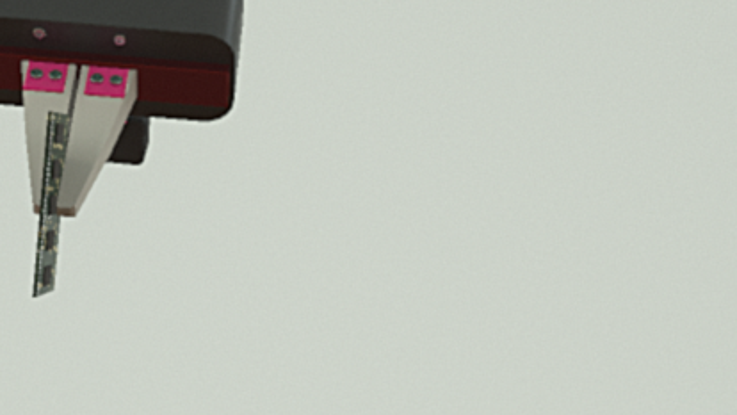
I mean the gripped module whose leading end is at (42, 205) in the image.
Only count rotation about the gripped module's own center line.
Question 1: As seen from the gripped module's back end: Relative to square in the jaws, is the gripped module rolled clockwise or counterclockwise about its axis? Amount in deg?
1° counterclockwise

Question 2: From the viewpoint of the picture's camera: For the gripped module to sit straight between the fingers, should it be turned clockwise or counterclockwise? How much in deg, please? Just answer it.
1° counterclockwise

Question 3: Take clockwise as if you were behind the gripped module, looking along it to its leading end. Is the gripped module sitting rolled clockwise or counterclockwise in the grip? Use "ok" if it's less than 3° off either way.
ok
